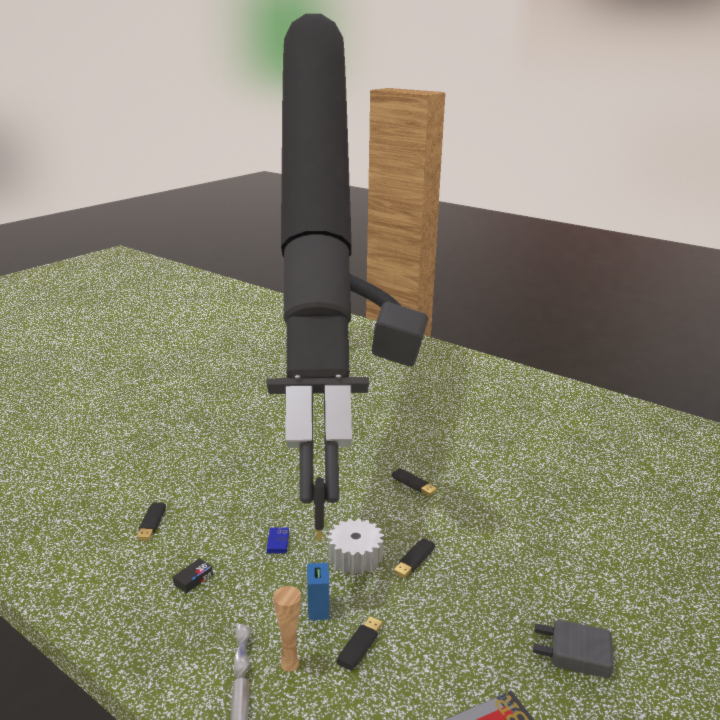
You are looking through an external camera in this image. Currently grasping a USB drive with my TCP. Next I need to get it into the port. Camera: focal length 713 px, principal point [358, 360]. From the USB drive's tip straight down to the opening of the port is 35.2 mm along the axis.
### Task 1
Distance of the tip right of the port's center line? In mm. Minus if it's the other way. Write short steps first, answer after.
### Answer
Tip at [319, 536], port at [317, 572]
Gap along the axis ≈ 35.2 mm
Pushed straight in, it lands at [319, 570]
Its miss has a component of 2.0 px right
Scale that way ≈ 1.2 px/mm
Offset = 2.0 / 1.2 = 1.7 mm
So: 1.7

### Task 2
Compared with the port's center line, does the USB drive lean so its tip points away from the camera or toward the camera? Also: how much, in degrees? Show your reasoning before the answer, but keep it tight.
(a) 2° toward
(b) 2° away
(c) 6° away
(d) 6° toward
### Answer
Tip at [319, 536]
50 mm back along its center line: [319, 484]
If it were straight, that would be at [318, 485]
The difference has a component of 1.3 px away from the camera
At about 0.75 px/mm, that's 1.3 / 0.75 = 1.7 mm
Its upper end leans asin(1.7 / 50) = 2° that way, so its tip points toward the camera
So: a

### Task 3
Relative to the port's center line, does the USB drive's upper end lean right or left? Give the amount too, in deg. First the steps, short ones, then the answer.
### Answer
Tip at [319, 536]
50 mm back along its center line: [319, 484]
If it were straight, that would be at [318, 485]
The difference has a component of 1.5 px right
At about 1.27 px/mm, that's 1.5 / 1.27 = 1.2 mm
Its upper end leans asin(1.2 / 50) = 1° that way, so its tip points left
So: Right, 1°

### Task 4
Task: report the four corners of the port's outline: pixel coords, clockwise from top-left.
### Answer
[314, 567], [320, 567], [320, 577], [314, 578]

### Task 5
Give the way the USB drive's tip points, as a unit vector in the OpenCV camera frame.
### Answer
[-0.03, 0.92, 0.39]

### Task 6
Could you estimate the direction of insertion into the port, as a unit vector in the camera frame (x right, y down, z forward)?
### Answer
[-0.01, 0.90, 0.43]
